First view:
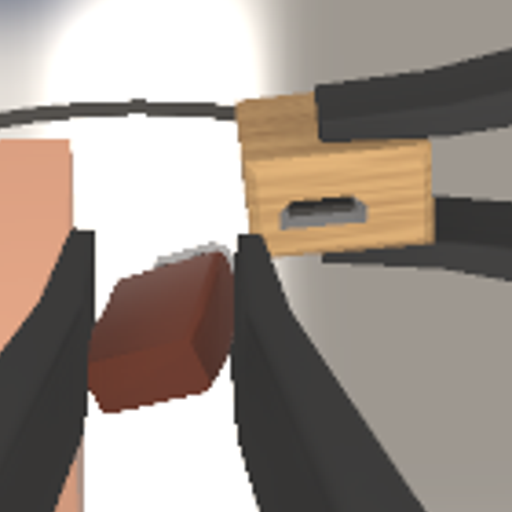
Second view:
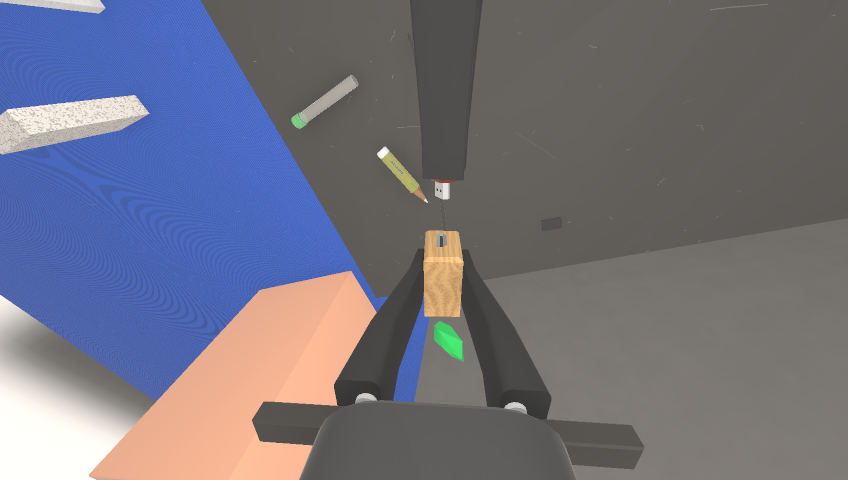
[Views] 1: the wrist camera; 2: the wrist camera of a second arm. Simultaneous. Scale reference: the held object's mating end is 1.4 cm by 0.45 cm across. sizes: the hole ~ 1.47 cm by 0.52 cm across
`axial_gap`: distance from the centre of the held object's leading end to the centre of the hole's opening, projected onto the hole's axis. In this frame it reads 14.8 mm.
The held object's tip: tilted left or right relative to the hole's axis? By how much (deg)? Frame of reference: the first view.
Right, 11°
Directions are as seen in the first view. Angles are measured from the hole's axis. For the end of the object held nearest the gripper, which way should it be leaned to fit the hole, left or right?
right
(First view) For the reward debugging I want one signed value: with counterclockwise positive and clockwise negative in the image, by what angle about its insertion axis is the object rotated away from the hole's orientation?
17°
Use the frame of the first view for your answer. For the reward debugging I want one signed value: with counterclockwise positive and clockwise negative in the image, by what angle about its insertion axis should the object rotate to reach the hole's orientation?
-17°
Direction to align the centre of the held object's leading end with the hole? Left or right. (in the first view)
Right
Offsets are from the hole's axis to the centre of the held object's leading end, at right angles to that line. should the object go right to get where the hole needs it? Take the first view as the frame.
yes
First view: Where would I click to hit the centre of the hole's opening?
[322, 212]
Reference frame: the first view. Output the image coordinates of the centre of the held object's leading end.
[190, 260]
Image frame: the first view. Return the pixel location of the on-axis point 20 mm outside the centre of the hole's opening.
[339, 267]
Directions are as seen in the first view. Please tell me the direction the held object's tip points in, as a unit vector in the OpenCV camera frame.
[0.27, -0.41, 0.87]
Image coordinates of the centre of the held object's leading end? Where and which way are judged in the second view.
[442, 197]
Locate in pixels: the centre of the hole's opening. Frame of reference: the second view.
[441, 239]
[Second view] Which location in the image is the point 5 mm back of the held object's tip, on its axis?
[442, 188]
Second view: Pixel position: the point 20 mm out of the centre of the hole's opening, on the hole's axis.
[442, 203]
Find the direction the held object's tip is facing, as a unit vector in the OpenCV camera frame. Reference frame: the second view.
[0.01, 0.96, 0.30]
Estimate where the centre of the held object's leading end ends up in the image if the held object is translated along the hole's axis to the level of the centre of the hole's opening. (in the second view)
[442, 221]
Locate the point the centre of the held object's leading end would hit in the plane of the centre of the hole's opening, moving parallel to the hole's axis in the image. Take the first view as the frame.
[189, 220]
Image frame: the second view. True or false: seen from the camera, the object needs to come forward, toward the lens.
True
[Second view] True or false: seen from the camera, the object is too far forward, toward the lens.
False
